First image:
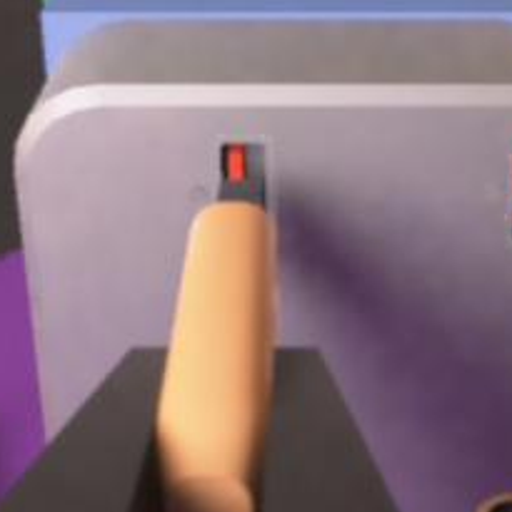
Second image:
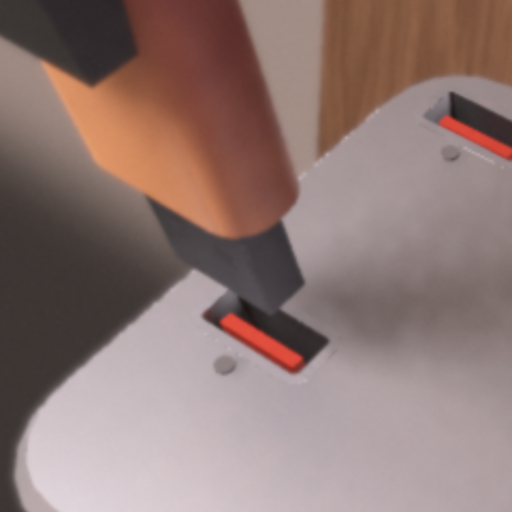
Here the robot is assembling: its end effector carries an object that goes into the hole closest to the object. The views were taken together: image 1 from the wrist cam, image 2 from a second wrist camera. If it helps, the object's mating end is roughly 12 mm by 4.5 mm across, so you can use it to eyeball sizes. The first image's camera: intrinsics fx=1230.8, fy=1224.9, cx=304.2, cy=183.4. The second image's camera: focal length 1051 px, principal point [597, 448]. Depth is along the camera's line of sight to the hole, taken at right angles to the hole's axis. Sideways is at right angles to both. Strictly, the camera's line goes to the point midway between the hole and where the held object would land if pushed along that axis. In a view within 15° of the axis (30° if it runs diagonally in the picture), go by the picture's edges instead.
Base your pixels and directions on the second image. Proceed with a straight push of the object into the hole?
Yes. It's lined up and straight, so slide it straight in.
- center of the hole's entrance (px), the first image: [243, 193]
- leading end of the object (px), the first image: [241, 226]
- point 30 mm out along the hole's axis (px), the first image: [229, 337]
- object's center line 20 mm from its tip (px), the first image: [231, 326]
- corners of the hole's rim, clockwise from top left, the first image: [219, 143], [265, 143], [267, 241], [222, 241]
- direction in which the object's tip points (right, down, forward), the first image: [0.00, -0.44, 0.90]
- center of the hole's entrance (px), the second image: [265, 328]
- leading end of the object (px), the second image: [240, 271]
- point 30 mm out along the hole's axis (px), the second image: [152, 74]
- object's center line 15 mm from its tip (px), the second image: [185, 144]
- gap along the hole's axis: 8.2 mm
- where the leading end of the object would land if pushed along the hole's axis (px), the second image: [265, 327]
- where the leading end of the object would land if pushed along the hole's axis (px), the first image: [244, 192]
